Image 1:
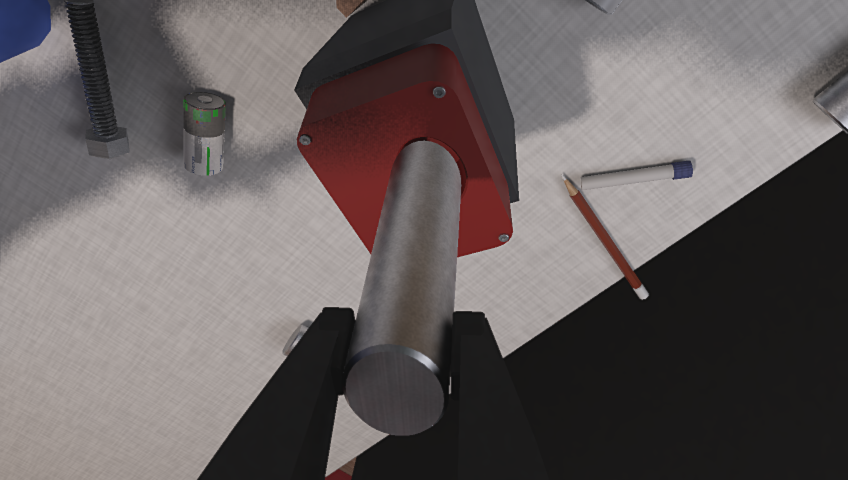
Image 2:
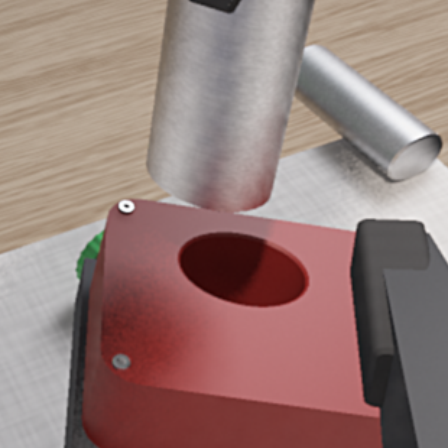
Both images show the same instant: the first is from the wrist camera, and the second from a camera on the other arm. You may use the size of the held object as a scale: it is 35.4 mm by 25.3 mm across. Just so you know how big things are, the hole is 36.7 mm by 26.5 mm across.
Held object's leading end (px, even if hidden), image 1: (425, 182)
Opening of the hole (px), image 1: (432, 174)
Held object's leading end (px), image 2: (208, 179)
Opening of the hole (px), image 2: (243, 268)
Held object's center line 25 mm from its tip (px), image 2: (220, 108)
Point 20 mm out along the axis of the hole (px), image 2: (261, 218)
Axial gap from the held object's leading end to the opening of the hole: 26.7 mm
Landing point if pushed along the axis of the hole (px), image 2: (187, 247)
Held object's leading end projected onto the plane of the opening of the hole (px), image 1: (428, 140)
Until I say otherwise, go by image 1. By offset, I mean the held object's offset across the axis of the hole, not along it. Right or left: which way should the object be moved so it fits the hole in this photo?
right
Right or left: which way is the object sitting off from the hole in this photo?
left
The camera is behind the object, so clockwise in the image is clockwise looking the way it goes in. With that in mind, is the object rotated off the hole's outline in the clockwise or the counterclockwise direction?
It's rotated off in the clockwise direction.
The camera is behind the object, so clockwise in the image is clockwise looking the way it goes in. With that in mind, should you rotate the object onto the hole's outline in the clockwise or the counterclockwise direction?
Rotate it in the counterclockwise direction.
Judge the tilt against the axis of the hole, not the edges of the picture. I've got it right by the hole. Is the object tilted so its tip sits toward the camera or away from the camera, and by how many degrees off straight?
Tip away from the camera, 5°
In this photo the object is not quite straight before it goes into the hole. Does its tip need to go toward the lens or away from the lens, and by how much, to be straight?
Toward the lens, 5°
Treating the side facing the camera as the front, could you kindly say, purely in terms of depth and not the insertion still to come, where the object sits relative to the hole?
In front of it
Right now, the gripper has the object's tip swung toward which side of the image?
Right
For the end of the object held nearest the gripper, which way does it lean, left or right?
left
